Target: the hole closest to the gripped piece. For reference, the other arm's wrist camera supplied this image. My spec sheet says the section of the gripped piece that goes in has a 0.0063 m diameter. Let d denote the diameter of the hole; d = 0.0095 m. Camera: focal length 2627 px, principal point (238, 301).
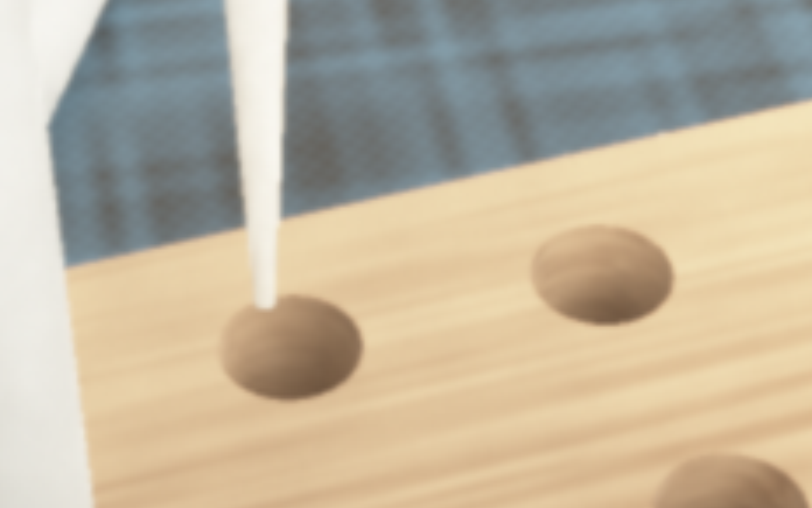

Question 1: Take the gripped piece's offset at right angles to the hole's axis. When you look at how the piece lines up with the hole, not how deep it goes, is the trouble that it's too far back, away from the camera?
No
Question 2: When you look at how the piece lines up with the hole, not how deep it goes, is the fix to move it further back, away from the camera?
Yes
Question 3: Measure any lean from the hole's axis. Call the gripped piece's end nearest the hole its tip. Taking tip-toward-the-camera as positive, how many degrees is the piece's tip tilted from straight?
2 degrees
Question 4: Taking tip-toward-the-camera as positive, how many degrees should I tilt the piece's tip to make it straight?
-2 degrees
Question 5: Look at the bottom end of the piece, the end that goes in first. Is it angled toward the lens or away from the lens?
toward
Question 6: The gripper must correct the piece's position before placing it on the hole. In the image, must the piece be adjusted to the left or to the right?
To the right
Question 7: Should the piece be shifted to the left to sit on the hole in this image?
No
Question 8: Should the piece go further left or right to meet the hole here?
right
